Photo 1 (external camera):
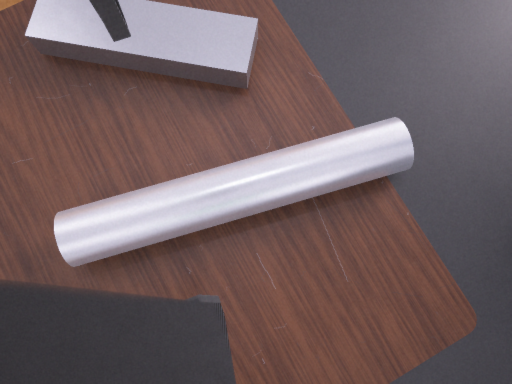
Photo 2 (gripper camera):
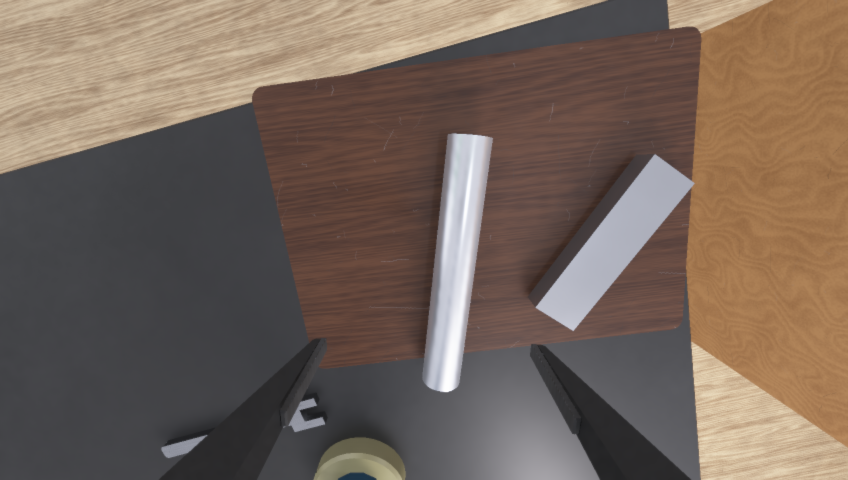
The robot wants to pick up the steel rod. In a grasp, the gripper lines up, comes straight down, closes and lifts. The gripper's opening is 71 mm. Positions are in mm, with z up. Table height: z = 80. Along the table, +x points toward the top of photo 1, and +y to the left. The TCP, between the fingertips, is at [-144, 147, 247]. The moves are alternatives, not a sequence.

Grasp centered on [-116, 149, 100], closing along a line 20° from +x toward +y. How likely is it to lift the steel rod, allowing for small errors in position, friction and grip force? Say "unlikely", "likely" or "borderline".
borderline

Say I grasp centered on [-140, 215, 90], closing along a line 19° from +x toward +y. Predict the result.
It swings in the fingers, since they grip too far from its center of mass.

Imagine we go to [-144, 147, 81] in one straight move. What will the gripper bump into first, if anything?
The steel rod

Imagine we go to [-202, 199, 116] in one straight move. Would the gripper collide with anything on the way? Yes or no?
No
